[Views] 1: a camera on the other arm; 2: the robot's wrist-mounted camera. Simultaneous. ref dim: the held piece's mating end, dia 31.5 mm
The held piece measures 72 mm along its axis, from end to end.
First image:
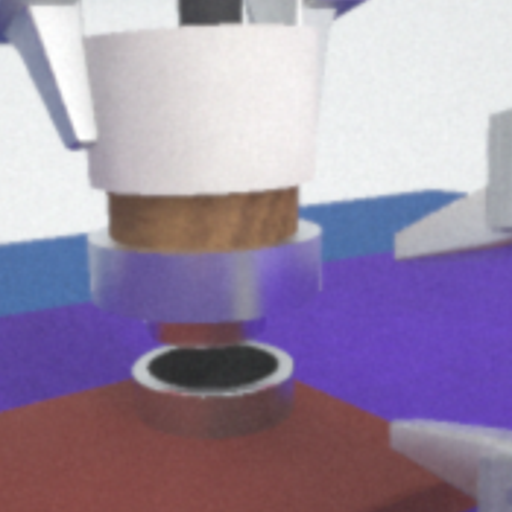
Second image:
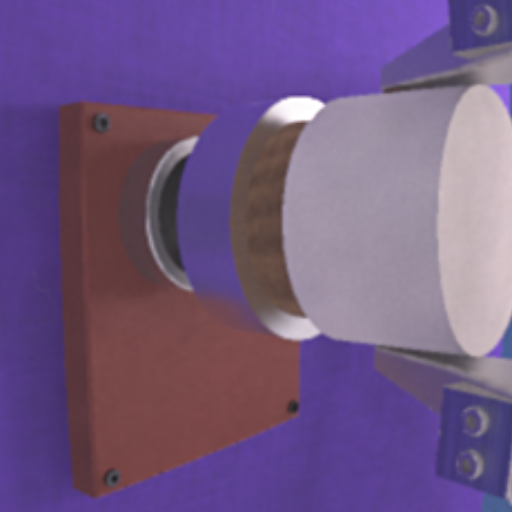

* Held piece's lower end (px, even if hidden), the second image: [227, 217]
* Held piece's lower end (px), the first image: [206, 330]
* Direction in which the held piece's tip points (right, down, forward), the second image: [-0.72, -0.01, 0.69]
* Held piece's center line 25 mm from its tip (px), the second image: [305, 218]
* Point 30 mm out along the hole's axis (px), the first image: [209, 252]
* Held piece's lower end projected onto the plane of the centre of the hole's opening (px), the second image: [201, 217]
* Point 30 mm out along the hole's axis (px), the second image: [294, 215]
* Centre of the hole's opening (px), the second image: [205, 213]
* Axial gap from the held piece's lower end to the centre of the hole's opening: 9 mm
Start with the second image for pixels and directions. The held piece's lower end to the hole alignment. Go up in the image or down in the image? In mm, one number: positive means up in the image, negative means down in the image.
1
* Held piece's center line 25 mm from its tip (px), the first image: [203, 235]
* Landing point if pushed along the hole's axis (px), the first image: [207, 363]
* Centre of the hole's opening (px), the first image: [213, 363]
